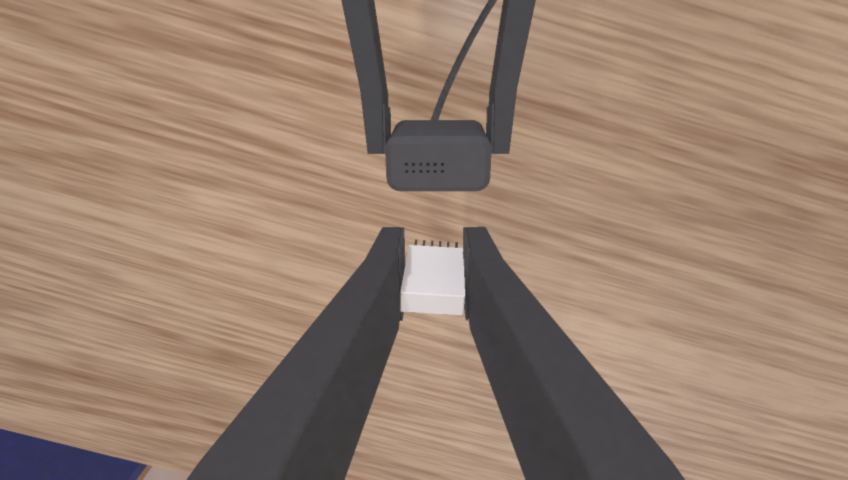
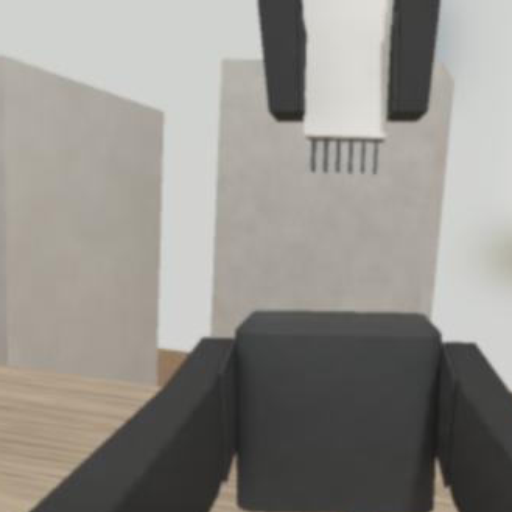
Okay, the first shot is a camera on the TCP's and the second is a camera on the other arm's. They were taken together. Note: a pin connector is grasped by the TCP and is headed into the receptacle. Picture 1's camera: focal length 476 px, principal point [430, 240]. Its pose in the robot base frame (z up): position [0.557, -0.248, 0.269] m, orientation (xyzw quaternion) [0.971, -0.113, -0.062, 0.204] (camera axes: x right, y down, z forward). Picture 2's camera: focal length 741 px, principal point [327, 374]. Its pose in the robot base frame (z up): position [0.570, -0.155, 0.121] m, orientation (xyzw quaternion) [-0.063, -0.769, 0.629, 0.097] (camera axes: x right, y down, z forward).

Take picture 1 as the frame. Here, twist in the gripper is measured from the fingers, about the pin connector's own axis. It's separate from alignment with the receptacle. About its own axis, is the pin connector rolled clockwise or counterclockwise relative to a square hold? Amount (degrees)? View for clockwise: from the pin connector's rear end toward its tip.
3° clockwise
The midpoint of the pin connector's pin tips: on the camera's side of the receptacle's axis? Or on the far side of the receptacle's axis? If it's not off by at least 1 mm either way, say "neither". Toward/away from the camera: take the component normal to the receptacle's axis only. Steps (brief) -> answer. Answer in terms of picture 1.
Picture 1: tip at [436, 245], receptacle at [424, 168]
Picture 2: tip at [343, 172], receptacle at [364, 316]
Let g be the gap along the axis, d the offset away from picture 1's camera, and s the offset to the right in picture 1
s ≈ 5.6 mm
In picture 1 it looks 23.6 mm out along the axis: 0.26 g + 0.96 d - 0.06 s = 23.6
In picture 2 it looks 29.3 mm out along the axis: 0.99 g + 0.12 d = 29.3
Solving: g = 27.5 mm, d = 17.5 mm
=> far side
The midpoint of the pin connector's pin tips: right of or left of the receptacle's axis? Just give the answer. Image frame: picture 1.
right
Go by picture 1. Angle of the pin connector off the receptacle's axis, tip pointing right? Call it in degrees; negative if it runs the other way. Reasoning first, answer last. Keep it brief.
Tip at [436, 245]
30 mm back along its center line: [432, 298]
If it were straight, that would be at [435, 293]
The difference has a component of 2.1 px left
At about 3.86 px/mm, that's 2.1 / 3.86 = 0.5 mm
Its rear end leans asin(0.5 / 30) = 1° that way, so its tip points right
=> 1
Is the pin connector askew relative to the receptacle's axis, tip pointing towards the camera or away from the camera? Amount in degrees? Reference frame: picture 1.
3° towards
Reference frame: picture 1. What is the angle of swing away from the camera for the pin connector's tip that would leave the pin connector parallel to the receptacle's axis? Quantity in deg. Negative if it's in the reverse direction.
3
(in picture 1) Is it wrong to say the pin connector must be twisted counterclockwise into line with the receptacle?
No
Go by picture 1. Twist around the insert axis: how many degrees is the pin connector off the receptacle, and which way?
3°, clockwise
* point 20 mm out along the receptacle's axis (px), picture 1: [422, 184]
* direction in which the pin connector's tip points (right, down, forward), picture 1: [0.04, -0.45, 0.89]
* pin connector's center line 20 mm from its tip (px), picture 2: [348, 69]
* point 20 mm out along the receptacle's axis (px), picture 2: [367, 207]
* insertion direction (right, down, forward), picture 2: [-0.02, 0.98, 0.20]
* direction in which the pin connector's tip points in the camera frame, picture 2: [-0.04, 0.99, 0.15]
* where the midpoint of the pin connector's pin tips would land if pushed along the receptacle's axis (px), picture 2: [341, 305]
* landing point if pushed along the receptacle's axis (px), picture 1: [436, 215]
